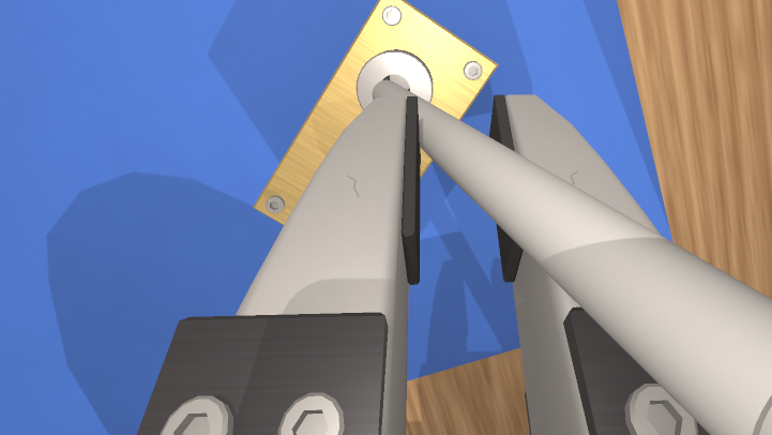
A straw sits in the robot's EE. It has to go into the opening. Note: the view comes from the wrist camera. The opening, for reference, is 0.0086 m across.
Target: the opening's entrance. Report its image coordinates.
[394, 89]
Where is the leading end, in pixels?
[386, 94]
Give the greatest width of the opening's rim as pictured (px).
31
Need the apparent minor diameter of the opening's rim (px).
30
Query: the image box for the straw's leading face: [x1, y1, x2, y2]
[372, 80, 400, 108]
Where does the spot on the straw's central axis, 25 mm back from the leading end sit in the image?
[408, 110]
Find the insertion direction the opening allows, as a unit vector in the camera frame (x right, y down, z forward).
[-0.01, -0.23, 0.97]
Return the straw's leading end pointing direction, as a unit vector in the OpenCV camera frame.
[-0.30, -0.23, 0.93]
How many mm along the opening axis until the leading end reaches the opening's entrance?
Can't tell exactly from nearly end-on: about 3 to 16 mm. A look from the side would help.
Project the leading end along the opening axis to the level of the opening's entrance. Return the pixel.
[388, 91]
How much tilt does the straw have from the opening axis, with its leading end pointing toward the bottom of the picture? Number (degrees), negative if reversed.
-0.1
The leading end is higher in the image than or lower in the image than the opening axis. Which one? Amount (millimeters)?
0 mm
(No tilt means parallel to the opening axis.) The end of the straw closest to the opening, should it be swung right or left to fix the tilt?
It should be swung right.
